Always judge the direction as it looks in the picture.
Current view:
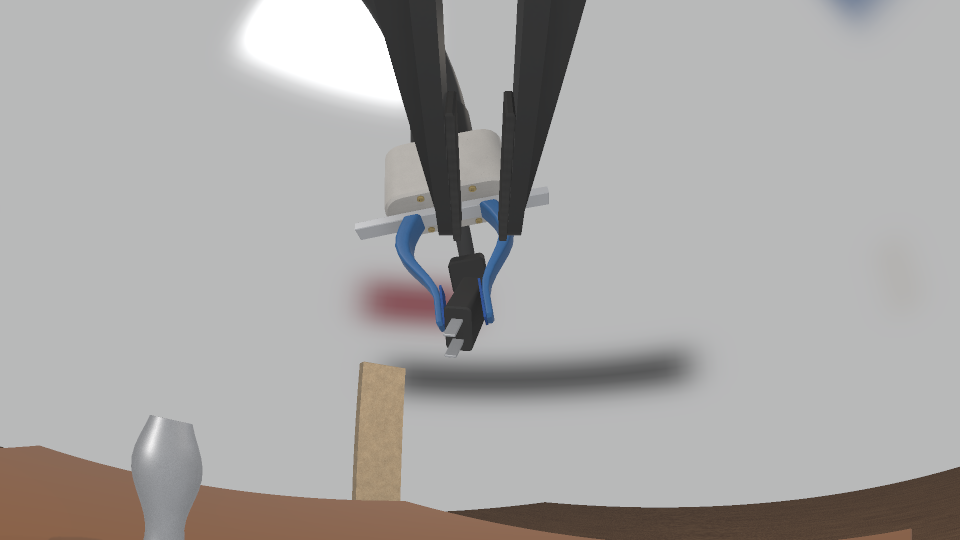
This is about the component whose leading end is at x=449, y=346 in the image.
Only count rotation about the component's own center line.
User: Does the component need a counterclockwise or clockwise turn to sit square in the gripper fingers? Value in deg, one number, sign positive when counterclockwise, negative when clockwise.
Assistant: 9
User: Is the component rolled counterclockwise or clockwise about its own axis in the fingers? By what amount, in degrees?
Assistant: 9° clockwise
